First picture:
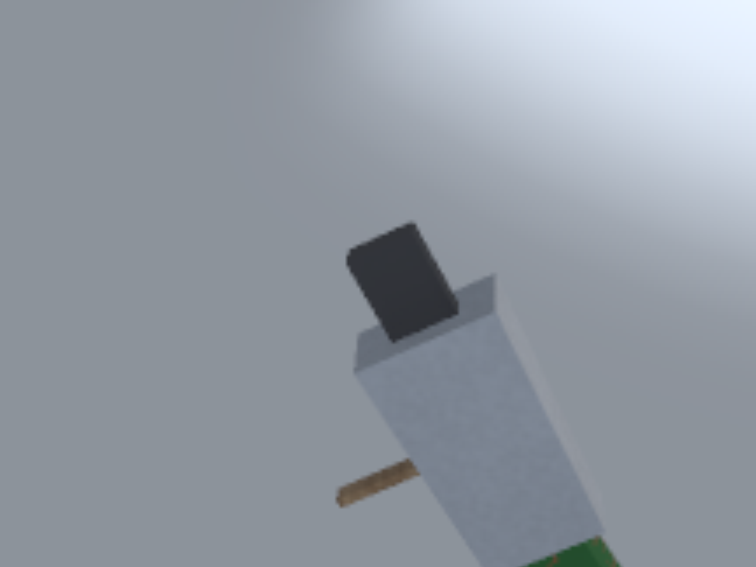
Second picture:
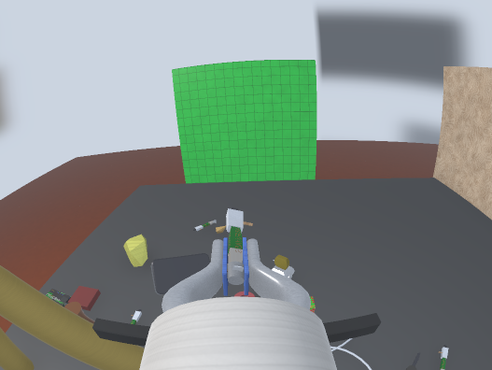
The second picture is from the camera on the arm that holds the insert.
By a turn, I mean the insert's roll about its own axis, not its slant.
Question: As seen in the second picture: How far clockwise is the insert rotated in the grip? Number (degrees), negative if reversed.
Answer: 14

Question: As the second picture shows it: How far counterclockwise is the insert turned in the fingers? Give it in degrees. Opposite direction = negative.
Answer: -14
